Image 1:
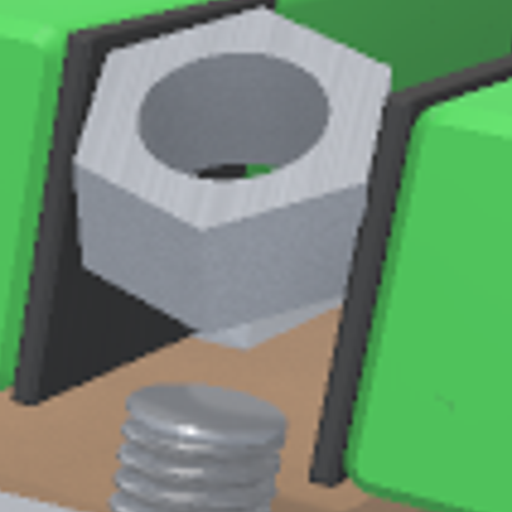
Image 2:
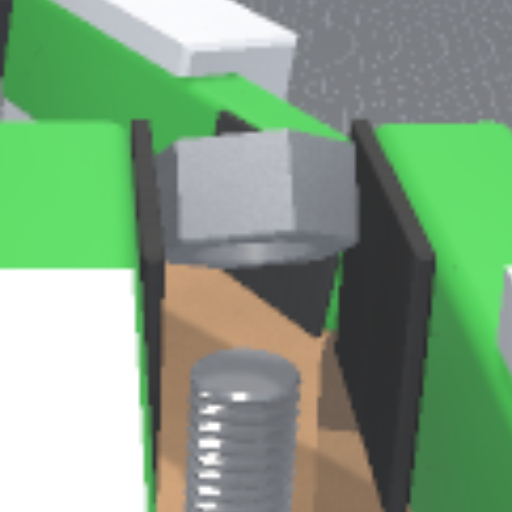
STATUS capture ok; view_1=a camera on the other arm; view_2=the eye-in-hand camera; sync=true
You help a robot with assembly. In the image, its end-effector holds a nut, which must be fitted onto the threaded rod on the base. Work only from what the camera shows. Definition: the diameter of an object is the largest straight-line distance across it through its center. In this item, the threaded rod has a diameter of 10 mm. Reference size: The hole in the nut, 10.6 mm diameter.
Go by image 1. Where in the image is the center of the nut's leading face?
(235, 225)

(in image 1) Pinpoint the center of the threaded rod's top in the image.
(207, 407)

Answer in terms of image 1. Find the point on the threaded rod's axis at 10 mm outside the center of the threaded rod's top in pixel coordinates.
(236, 245)

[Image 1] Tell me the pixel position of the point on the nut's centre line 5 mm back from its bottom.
(234, 161)

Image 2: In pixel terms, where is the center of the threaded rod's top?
(245, 371)

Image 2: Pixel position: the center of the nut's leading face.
(254, 252)

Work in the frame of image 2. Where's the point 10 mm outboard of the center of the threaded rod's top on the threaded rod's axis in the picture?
(251, 265)

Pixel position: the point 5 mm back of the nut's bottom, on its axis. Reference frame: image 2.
(251, 194)

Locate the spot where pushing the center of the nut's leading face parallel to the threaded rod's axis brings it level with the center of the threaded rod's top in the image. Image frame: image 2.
(248, 371)

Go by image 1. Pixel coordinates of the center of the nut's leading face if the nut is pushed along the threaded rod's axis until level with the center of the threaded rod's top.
(204, 406)

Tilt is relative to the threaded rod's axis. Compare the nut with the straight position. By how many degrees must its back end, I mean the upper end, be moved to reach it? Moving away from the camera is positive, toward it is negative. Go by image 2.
-31°

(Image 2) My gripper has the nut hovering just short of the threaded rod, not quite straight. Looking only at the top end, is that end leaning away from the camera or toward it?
Away from the camera.

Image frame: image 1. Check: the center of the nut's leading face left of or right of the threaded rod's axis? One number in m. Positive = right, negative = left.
0.000

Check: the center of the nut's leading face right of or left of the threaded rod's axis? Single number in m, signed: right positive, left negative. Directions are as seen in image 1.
0.000
